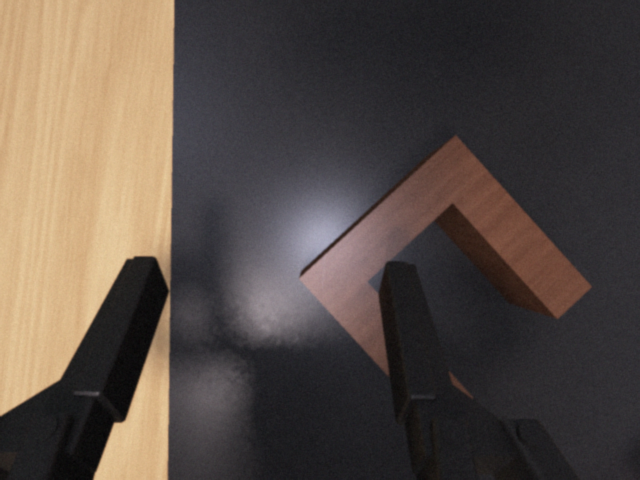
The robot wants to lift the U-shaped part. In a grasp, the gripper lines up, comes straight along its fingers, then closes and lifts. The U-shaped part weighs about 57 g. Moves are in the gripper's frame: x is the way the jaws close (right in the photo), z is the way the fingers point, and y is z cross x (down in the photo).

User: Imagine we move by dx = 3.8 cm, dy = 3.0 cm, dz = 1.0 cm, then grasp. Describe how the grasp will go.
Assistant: It's held firmly, and lifts cleanly.

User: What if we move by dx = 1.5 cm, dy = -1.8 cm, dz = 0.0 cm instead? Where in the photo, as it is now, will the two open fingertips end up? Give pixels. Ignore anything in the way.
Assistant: (206, 230) and (450, 235)

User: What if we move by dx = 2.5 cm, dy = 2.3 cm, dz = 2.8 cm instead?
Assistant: (267, 257) and (430, 260)

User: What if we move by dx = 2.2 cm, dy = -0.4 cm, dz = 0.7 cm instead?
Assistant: (244, 248) and (456, 252)

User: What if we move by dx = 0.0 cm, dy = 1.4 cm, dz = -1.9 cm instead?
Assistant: (156, 360) and (382, 363)

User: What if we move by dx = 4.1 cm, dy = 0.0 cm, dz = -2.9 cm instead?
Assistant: (304, 375) and (566, 378)

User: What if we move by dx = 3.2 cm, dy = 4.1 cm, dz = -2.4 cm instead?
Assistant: (278, 418) and (471, 419)

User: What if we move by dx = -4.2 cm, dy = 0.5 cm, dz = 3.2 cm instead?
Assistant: (70, 209) and (249, 214)
